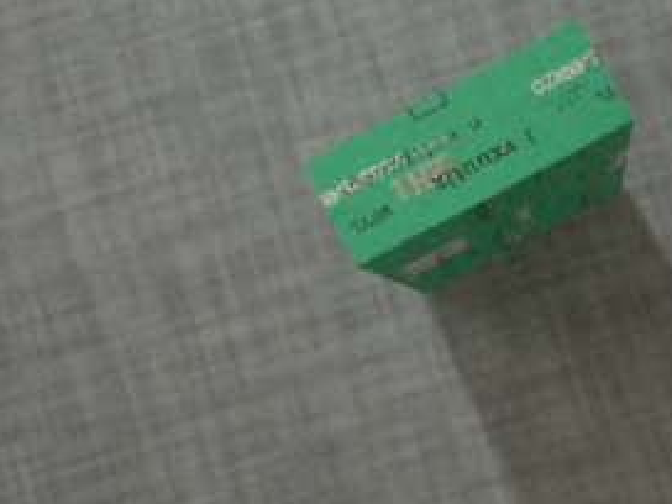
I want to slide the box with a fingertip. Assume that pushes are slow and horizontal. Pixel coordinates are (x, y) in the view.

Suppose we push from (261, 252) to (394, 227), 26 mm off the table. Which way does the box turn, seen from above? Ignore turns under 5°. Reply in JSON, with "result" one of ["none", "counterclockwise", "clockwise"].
{"result": "none"}
